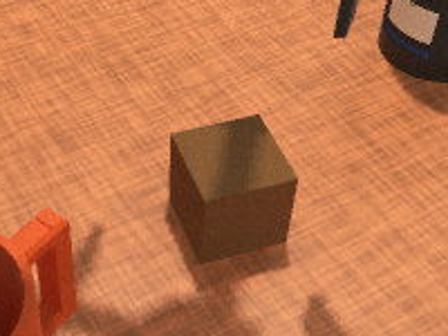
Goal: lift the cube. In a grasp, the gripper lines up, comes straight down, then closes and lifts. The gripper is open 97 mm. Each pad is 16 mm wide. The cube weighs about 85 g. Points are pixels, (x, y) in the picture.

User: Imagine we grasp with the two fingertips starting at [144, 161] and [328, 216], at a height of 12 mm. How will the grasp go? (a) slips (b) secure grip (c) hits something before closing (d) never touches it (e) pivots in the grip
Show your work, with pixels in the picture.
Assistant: Way in: clear.
The fingers overlap it by 34 mm from their tips.
Width at the pads: 59 mm
Once gripped, the pads press on it about 15° from head-on.
Weight: about 85 g
Center of mass: [229, 188], 11 mm horizontally from the middle of where it's gripped
The pads can hold that.
Answer: b
